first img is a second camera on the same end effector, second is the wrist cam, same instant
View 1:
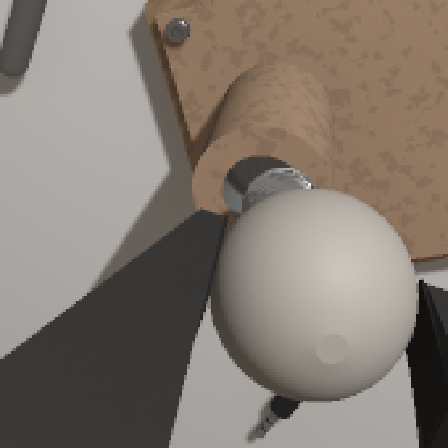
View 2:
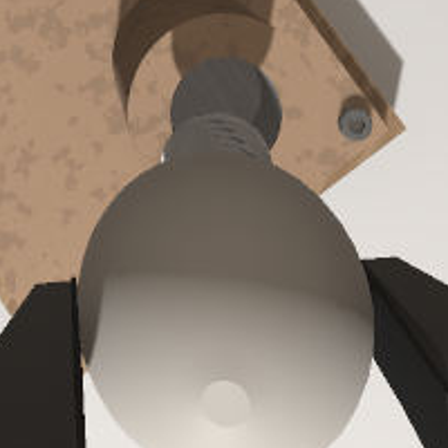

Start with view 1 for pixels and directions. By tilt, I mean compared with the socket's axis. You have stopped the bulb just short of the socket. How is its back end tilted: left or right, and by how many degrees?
Right, 10°

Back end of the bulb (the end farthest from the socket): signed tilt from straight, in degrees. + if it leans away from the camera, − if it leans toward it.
-7°

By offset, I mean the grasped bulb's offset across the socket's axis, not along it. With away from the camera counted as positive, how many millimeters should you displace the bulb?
4 mm

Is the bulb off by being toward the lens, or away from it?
Toward the lens, 4 mm.
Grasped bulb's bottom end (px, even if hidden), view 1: (281,203)
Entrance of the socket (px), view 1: (262,192)
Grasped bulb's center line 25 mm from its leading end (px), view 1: (300,257)
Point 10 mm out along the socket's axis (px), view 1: (258,213)
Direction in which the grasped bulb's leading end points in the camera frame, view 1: [-0.05, -0.22, 0.97]
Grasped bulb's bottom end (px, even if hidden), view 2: (217,164)
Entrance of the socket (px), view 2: (226,113)
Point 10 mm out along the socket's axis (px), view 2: (236,129)
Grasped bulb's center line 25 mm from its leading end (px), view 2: (220,251)
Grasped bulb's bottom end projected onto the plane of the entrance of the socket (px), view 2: (206,144)
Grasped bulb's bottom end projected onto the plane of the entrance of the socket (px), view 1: (284,180)
